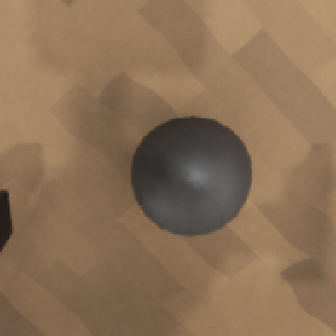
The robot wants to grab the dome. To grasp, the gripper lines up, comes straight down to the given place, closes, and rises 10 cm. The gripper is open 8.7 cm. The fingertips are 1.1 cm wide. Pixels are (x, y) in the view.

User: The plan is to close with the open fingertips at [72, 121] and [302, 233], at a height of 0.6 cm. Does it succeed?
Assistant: Yes
